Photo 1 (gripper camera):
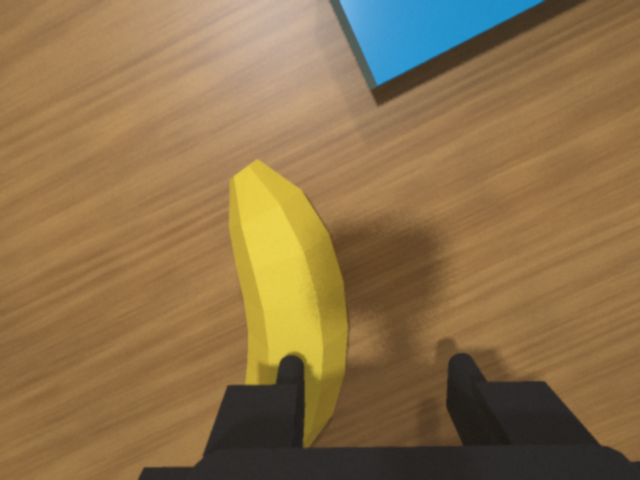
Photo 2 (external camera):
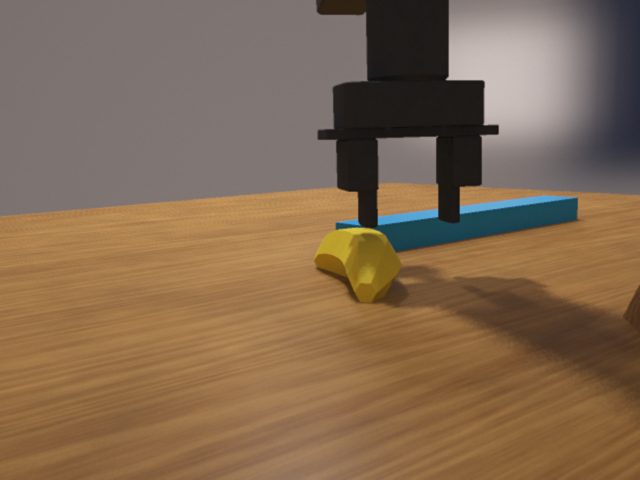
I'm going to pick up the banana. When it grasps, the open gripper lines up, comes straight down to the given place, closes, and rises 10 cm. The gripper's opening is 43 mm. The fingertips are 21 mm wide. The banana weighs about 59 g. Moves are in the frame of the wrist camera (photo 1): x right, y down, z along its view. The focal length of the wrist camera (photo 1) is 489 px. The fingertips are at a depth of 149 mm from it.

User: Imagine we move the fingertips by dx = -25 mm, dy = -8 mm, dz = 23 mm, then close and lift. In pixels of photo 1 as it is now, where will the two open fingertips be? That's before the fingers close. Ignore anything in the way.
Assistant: (236, 341) and (359, 340)

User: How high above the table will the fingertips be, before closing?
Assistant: 10 mm

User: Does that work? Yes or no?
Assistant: Yes

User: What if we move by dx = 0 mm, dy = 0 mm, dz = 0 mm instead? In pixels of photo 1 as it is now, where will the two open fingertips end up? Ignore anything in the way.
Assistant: (304, 385) and (446, 383)

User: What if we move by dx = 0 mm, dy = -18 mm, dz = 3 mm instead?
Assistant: (305, 323) and (443, 321)
